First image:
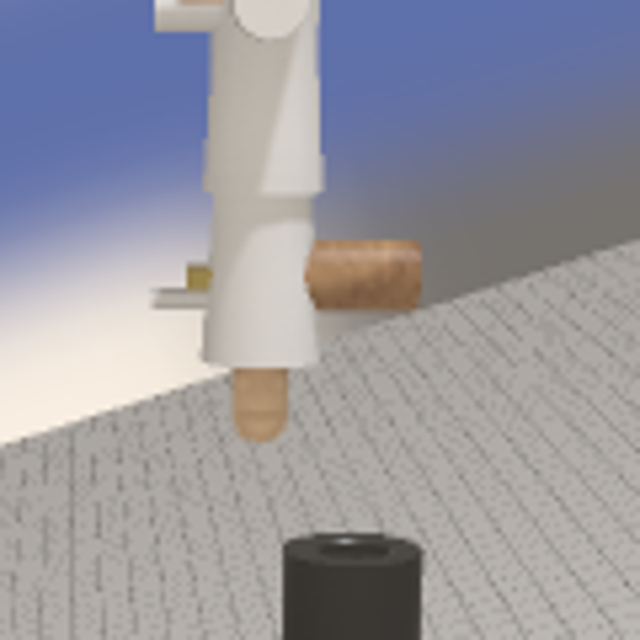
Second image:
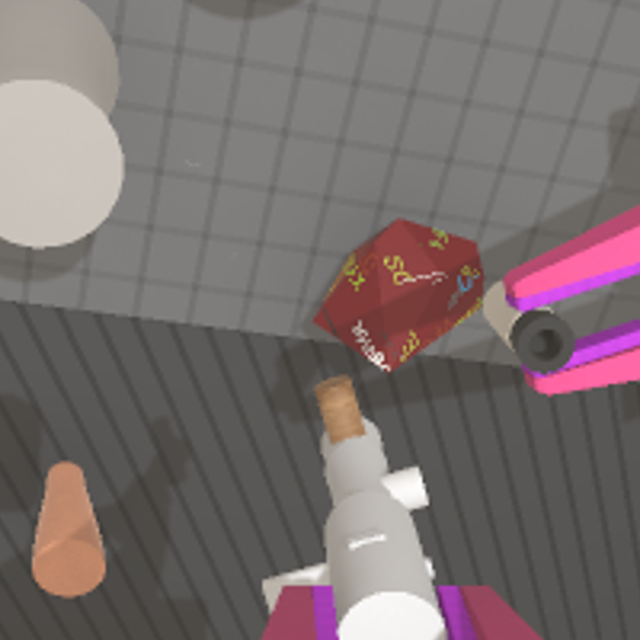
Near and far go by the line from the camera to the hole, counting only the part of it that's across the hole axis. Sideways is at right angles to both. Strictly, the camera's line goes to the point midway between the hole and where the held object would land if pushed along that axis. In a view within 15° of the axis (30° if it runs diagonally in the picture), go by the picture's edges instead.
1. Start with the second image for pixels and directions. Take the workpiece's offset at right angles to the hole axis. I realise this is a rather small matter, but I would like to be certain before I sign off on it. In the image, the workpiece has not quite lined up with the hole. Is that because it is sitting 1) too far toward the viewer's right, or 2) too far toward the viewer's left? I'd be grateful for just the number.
2
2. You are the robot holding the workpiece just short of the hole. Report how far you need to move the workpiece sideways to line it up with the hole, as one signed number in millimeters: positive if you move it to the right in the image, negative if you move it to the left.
+34.5 mm
